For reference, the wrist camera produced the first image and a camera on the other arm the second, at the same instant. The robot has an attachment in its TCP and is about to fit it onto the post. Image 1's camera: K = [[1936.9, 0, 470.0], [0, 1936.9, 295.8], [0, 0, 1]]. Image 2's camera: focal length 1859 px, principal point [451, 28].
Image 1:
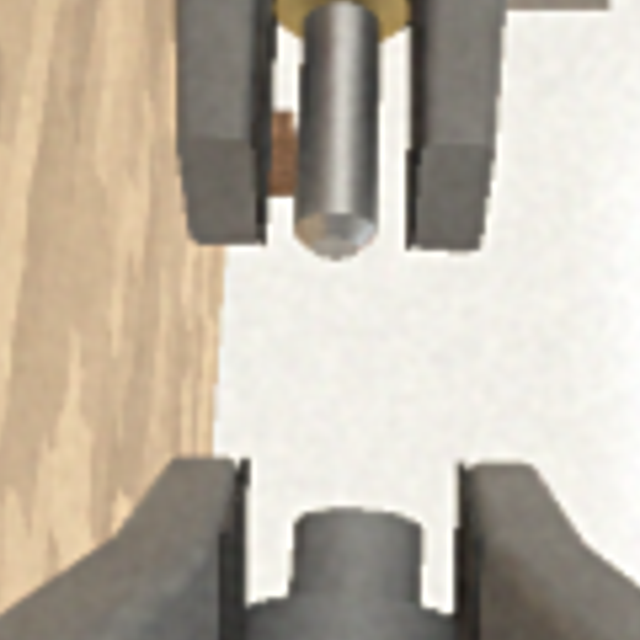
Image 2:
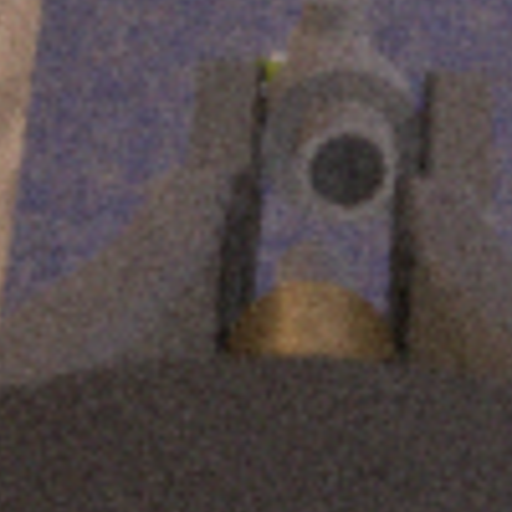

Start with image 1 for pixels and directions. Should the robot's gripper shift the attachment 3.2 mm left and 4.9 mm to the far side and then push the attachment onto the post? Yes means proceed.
No. That move goes the wrong way. Swing the attachment's rear end 3 deg right and 5 deg to the near side, pivoting on its leading end. Move the attachment 3.2 mm left and 4.9 mm to the near side. Then slide it straight on.
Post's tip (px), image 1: [334, 249]
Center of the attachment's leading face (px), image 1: [359, 524]
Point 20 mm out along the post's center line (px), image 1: [328, 434]
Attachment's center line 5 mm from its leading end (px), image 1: [355, 575]
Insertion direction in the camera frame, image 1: [0.00, -0.90, 0.45]
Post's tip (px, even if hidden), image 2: [315, 272]
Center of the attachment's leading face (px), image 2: [347, 170]
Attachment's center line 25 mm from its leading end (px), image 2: [337, 112]
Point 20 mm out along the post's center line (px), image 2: [317, 224]
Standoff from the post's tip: 27.2 mm
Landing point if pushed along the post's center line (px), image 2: [348, 229]
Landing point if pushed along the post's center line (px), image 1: [365, 272]

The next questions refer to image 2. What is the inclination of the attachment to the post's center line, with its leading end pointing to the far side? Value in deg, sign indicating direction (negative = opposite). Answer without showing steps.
5

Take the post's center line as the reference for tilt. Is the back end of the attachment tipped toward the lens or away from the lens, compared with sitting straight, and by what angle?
Toward the lens, 5°

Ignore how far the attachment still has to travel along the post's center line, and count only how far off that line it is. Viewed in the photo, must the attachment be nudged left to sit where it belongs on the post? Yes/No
Yes

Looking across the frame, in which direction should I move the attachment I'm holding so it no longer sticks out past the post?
To the left.

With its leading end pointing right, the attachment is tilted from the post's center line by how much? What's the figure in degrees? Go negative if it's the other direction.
3

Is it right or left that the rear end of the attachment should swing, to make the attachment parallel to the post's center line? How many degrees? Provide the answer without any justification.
Right, 3 deg
